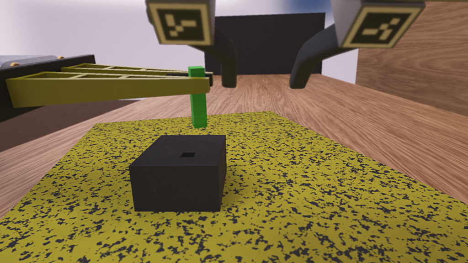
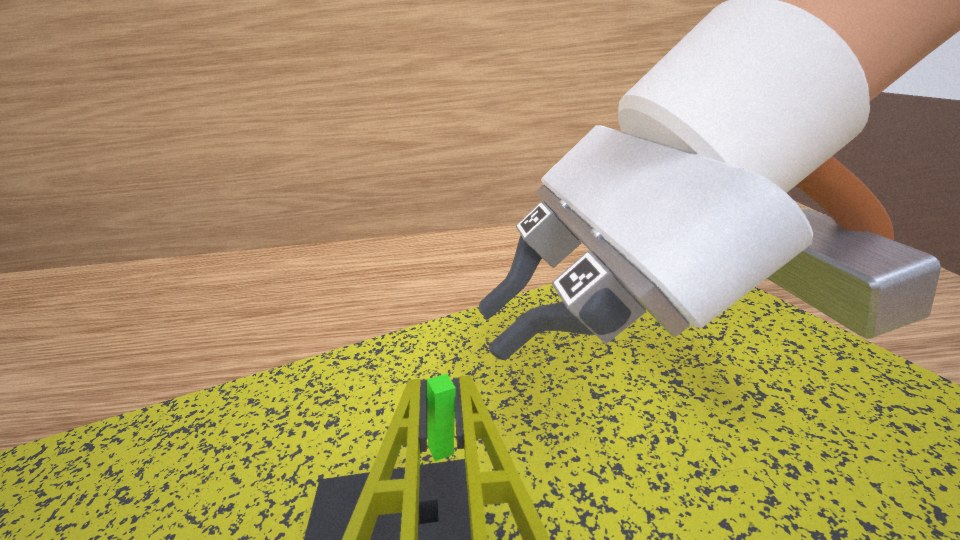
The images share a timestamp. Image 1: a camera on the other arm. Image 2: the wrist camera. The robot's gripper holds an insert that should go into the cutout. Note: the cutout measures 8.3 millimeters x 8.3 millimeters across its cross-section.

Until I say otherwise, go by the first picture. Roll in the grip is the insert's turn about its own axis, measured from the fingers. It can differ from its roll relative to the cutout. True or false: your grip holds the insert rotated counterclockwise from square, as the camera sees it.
True
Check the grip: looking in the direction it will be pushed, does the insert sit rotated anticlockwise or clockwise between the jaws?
It sits rotated anticlockwise between the jaws.
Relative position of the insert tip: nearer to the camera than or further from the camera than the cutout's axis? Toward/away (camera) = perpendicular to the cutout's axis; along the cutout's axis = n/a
nearer
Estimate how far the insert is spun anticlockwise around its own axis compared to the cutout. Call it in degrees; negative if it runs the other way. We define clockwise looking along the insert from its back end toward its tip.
20.6
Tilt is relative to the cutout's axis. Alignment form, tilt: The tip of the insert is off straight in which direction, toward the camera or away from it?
The tip is off straight by 7.5° away from the camera.
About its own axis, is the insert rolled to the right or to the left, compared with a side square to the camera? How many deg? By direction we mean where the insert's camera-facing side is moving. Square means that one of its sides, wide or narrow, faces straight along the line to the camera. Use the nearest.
Hard to tell from this view: probably between 14.0° left and 22.0° right. I'd look again from closer, or from another side.
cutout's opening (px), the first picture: [188, 154]
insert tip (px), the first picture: [199, 125]
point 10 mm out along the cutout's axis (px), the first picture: [186, 139]
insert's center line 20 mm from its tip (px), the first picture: [197, 91]
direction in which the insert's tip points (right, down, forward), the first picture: [0.01, 0.92, 0.39]
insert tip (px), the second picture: [440, 450]
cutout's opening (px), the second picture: [426, 511]
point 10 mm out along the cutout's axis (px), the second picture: [423, 495]
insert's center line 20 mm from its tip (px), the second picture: [440, 410]
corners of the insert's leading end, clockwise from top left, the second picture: [427, 446], [446, 439], [453, 454], [434, 462]
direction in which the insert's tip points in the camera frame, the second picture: [-0.04, 0.89, 0.45]
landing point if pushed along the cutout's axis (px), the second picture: [447, 484]
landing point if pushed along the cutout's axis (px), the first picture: [201, 159]
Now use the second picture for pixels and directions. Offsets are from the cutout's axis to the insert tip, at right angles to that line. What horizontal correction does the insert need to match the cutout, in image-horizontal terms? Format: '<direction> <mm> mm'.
left 9.5 mm
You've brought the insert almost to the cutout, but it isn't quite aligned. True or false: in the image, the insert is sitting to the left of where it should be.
False
